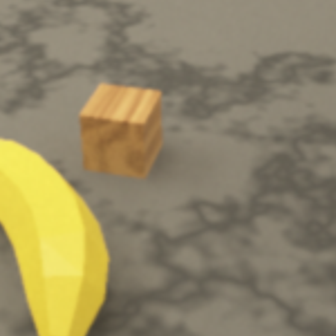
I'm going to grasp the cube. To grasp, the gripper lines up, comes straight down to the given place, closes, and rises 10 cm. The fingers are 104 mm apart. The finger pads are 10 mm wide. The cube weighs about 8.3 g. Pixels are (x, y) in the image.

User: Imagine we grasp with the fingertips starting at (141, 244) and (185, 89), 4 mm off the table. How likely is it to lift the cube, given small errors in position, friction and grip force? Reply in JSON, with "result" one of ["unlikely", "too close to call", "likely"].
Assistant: {"result": "too close to call"}
